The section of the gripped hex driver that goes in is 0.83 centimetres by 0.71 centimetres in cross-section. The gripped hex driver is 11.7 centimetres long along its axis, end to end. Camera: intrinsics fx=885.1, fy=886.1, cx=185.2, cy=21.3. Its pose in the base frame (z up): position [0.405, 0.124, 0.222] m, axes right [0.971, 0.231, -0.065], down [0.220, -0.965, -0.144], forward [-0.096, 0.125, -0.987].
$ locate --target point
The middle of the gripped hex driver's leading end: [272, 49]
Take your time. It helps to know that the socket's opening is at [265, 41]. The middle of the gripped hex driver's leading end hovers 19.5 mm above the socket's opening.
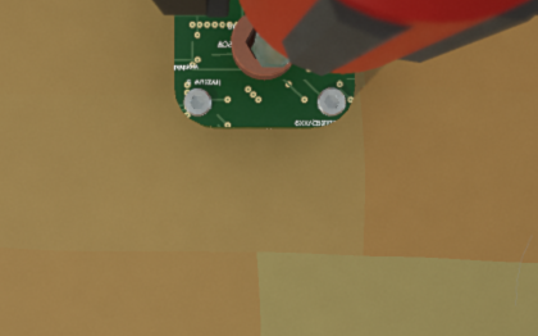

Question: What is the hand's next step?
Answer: Tilt the gripped hex driver's upper end 4 deg left, pivoting on its leading end. Move the gripped hex driver 0.8 mm left and 3.8 mm up in the image. Then push it straight in.
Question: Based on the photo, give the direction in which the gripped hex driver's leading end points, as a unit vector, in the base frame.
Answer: [-0.06, -0.02, -1.00]
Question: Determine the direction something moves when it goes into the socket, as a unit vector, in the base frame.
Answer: [0.00, 0.00, -1.00]
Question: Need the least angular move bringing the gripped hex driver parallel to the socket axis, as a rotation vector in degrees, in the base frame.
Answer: [1, -4, 0]
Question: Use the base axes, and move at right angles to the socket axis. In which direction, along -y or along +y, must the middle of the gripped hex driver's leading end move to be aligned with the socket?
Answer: +y
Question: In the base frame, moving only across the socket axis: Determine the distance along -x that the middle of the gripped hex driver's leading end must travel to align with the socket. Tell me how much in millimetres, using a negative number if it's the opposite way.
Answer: 1.7
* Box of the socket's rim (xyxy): [246, 24, 284, 59]
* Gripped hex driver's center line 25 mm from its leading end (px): [286, 31]
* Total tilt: 4 deg
